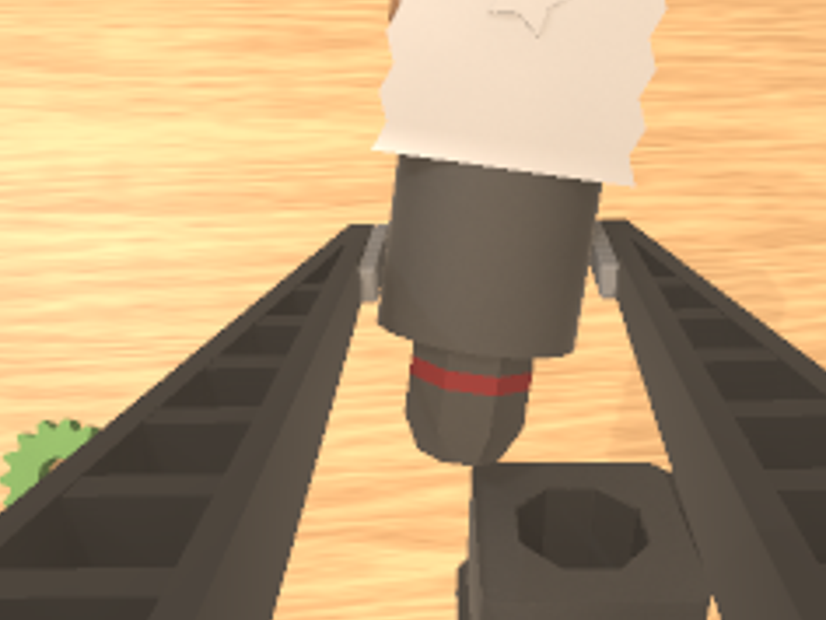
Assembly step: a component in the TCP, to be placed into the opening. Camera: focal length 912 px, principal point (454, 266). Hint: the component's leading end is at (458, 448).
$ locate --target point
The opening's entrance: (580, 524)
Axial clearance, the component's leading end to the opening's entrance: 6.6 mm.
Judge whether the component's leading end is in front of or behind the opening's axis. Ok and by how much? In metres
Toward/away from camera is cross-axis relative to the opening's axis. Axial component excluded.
Behind, 0.0053 m
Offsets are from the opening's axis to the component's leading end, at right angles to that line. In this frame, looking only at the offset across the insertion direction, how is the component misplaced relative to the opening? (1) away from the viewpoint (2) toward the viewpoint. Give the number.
1
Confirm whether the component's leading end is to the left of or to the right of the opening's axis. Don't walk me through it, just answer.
Left
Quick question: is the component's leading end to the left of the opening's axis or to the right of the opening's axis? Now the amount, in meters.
Left, 0.0169 m
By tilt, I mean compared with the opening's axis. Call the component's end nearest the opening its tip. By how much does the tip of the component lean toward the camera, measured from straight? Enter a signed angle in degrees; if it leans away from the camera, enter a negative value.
13°
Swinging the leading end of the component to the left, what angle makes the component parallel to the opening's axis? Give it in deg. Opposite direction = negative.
-5
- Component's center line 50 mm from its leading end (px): (514, 74)
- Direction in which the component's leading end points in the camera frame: [-0.14, 0.97, 0.18]
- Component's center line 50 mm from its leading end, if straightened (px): (472, 78)
